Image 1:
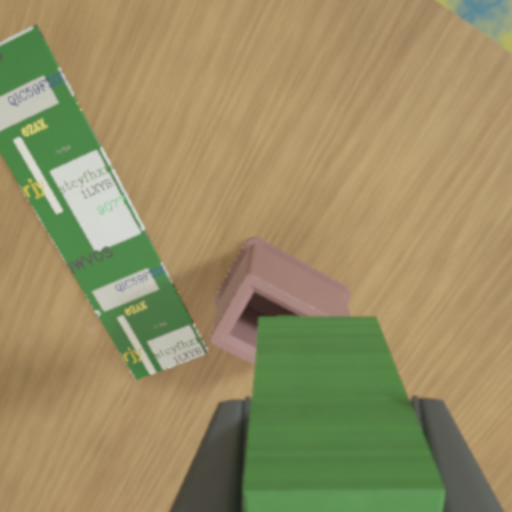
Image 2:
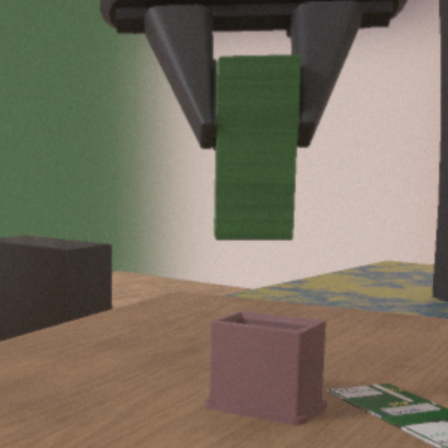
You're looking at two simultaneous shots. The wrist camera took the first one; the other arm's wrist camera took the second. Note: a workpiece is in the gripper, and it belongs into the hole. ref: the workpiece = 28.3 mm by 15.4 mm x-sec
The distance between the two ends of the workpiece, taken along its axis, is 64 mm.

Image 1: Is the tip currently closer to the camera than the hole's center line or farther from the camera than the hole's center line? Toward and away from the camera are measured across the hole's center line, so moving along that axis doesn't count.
Closer
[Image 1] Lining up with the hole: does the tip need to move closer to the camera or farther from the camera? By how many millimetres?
13 mm farther
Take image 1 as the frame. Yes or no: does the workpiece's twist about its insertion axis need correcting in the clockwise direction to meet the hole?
Yes
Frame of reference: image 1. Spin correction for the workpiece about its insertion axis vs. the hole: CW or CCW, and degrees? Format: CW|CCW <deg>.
CW 30
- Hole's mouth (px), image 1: (282, 337)
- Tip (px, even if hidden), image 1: (316, 344)
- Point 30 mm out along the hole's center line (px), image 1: (282, 384)
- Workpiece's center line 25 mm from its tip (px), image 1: (323, 395)
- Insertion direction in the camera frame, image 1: [-0.01, -0.42, 0.91]
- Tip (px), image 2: (252, 238)
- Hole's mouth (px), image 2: (268, 320)
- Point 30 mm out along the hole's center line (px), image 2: (270, 245)
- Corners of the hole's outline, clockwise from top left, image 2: (225, 320), (243, 313), (311, 321), (295, 328)
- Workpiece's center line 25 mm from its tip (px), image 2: (254, 170)
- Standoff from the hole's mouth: 35 mm
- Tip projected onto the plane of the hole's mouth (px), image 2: (249, 328)
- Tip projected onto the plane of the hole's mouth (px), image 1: (310, 295)
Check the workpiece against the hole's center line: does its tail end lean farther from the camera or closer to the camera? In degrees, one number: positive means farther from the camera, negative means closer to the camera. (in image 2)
0
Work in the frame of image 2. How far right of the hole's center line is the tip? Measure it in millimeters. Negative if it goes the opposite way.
-7
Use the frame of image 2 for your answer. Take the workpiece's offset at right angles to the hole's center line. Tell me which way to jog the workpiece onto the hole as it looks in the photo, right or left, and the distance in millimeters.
Right, 7 millimeters
